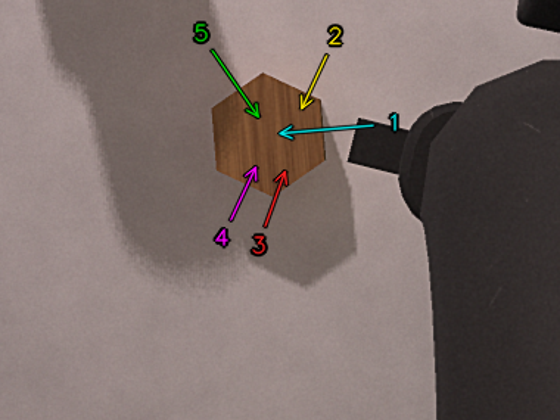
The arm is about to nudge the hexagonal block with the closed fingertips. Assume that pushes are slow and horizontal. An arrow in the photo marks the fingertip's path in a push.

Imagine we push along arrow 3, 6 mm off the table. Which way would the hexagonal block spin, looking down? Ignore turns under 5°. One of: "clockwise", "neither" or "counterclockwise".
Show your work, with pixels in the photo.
The push goes from (265, 226) to (284, 171).
In the photo, it goes mostly up.
The center of mass is at (269, 134).
The push's line passes right of the center of mass.
Pushing up, right of the center of mass, turns it counterclockwise.
Answer: counterclockwise
